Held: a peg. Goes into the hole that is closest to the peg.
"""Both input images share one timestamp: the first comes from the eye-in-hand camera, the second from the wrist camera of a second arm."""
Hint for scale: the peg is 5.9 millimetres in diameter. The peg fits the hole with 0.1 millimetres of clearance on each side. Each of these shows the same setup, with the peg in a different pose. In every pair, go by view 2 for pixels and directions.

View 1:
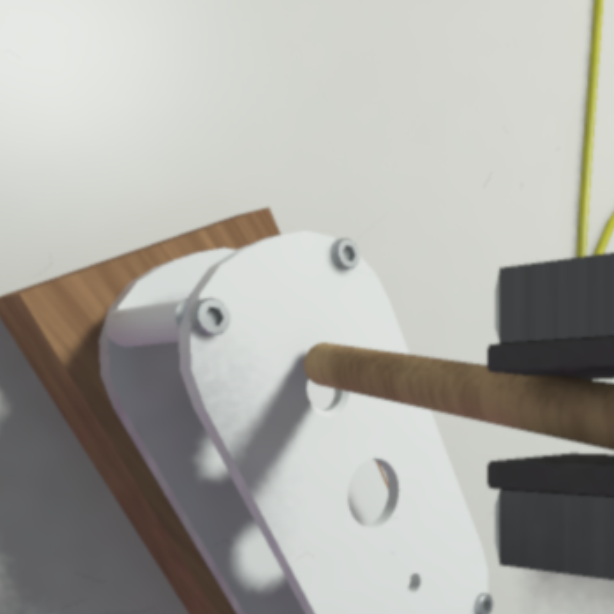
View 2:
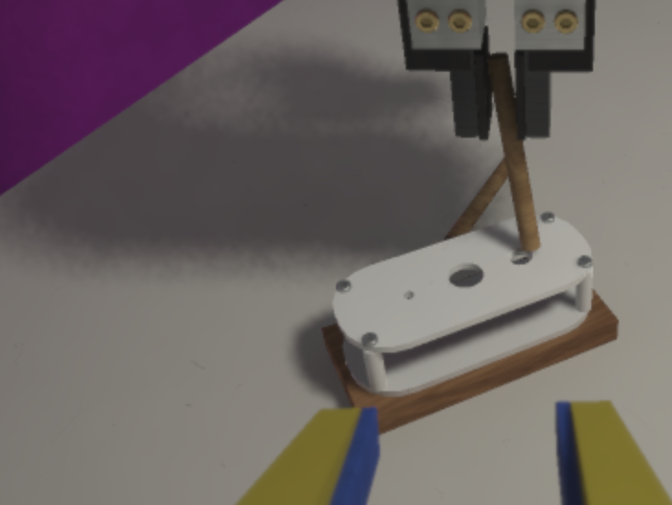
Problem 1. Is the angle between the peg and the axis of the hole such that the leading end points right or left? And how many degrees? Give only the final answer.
right, 8 deg
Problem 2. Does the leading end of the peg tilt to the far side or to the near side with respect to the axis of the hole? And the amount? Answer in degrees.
near side, 11 deg
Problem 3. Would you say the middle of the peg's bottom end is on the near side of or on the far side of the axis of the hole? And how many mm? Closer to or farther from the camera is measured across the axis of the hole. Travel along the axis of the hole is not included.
far side, 2.2 mm

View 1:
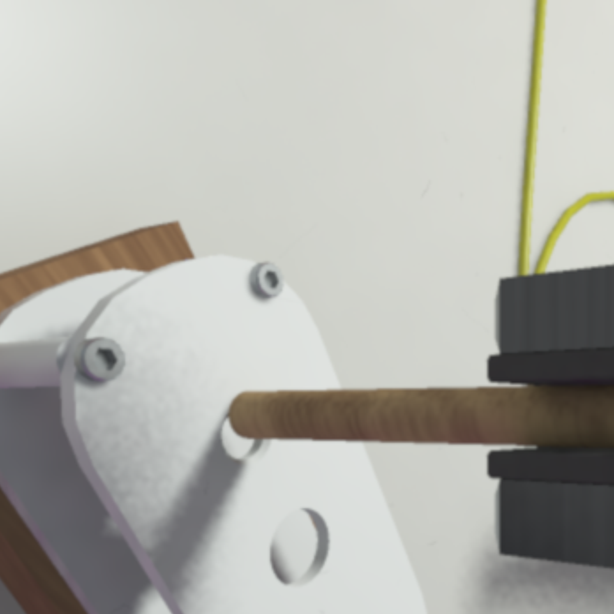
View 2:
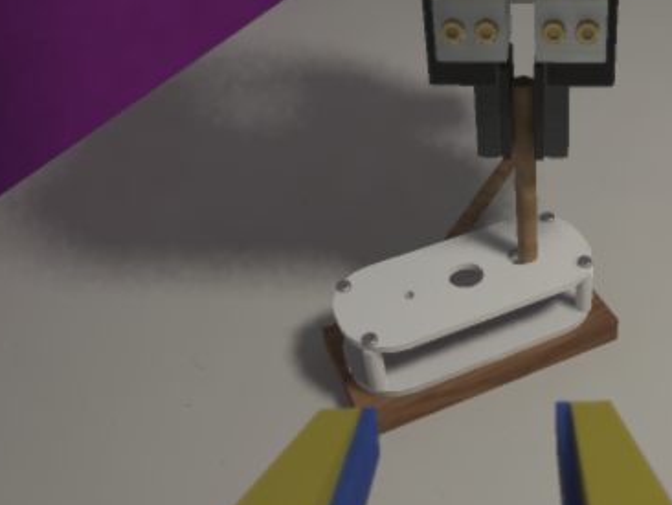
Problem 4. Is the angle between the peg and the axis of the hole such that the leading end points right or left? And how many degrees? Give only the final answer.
0 deg
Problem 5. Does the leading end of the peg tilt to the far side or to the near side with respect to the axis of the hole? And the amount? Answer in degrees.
0 deg
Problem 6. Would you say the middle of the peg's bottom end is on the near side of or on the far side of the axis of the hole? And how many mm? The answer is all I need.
near side, 0.2 mm

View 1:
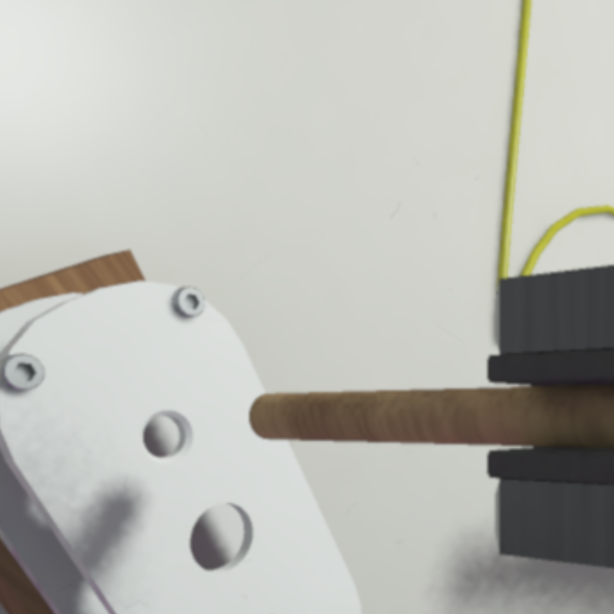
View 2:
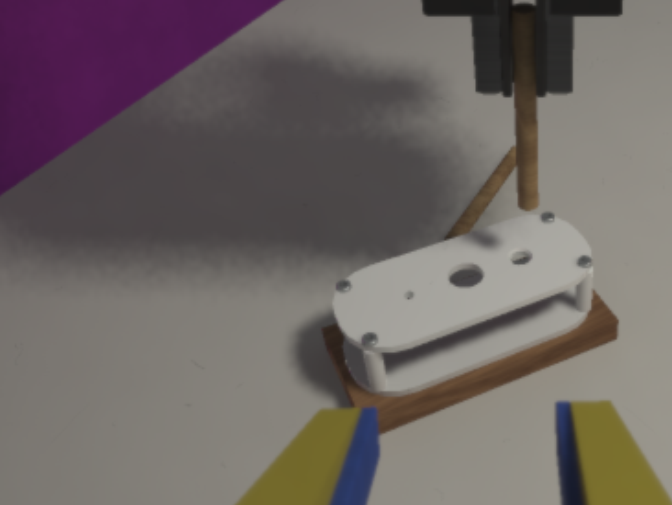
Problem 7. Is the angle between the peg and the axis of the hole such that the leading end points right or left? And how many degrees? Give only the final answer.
0 deg
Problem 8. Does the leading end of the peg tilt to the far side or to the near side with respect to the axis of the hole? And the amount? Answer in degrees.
0 deg
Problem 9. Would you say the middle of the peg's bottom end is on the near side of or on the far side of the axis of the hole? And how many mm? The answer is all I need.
near side, 1.1 mm

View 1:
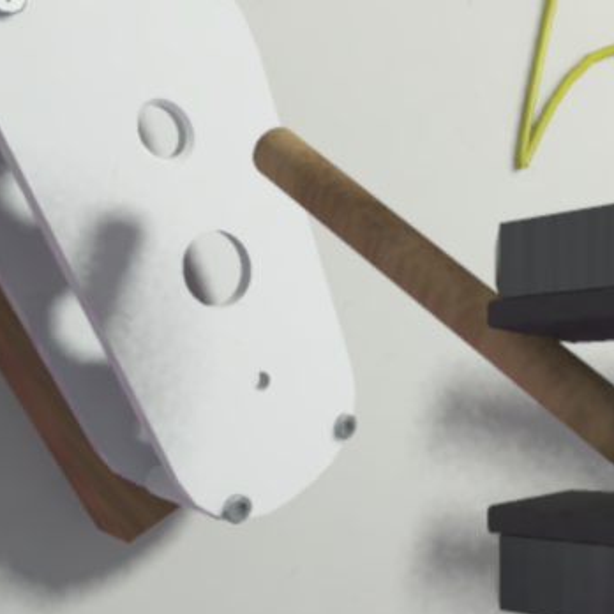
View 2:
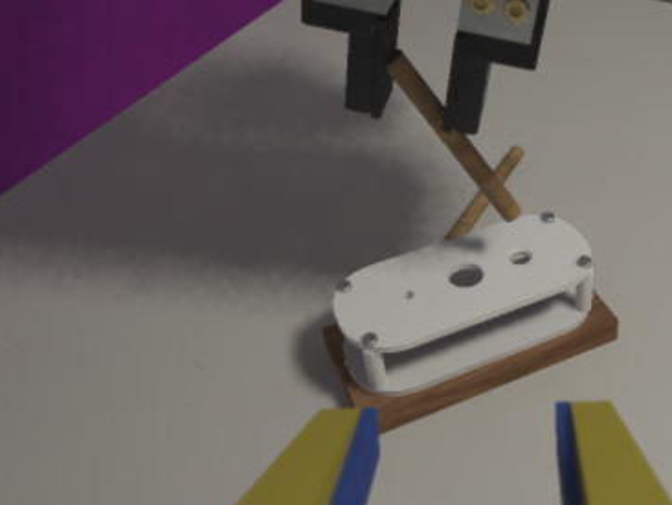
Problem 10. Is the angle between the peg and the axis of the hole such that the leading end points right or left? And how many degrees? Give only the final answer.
right, 28 deg
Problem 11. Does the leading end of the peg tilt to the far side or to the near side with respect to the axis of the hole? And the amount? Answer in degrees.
far side, 4 deg
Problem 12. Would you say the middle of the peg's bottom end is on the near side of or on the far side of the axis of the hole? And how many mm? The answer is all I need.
near side, 1.6 mm
